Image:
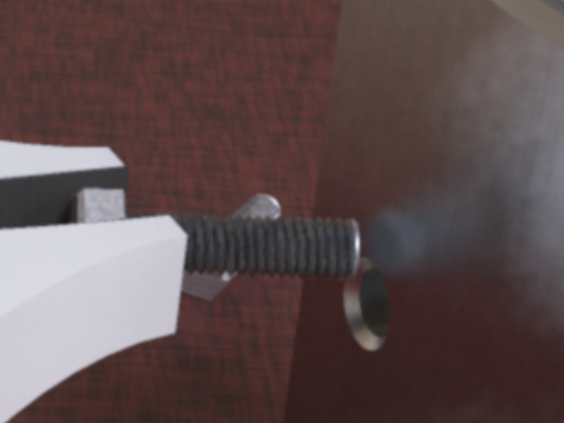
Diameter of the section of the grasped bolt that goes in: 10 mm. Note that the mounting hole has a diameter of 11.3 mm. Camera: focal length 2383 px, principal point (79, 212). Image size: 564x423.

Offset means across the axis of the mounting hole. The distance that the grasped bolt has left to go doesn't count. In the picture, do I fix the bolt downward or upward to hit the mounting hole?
Fix it downward in the picture.
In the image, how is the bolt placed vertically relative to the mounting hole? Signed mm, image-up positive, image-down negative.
+8.8 mm
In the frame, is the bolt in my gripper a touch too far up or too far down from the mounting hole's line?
up
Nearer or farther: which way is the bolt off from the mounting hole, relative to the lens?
Nearer
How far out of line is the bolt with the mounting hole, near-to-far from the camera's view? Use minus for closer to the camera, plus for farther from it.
-3.4 mm
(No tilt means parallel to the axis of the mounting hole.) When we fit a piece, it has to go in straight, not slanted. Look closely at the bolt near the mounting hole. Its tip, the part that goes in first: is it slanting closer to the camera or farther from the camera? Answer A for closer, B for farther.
A
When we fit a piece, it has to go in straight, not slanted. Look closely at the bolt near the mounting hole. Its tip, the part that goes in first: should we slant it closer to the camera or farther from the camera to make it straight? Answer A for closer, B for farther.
B
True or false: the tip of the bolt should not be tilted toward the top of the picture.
False
